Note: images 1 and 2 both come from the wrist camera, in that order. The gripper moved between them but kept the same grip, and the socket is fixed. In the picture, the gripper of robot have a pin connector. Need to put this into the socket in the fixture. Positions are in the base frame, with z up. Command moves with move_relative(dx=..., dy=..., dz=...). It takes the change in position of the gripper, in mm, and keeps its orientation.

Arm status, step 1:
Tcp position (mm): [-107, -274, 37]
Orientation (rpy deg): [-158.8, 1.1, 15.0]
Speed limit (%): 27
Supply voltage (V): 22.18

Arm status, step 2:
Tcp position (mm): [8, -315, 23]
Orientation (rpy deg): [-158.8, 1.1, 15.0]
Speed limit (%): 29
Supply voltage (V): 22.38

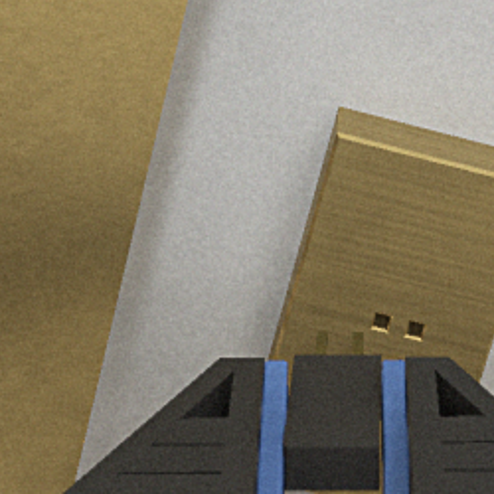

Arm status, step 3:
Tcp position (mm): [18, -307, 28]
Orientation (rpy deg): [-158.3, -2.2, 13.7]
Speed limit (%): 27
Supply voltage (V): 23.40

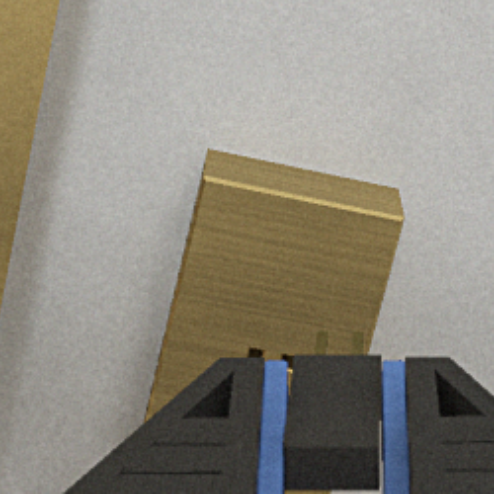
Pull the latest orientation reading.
[-158.3, -2.2, 13.7]
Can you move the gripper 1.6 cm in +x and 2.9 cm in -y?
move_relative(dx=16, dy=-29, dz=0)
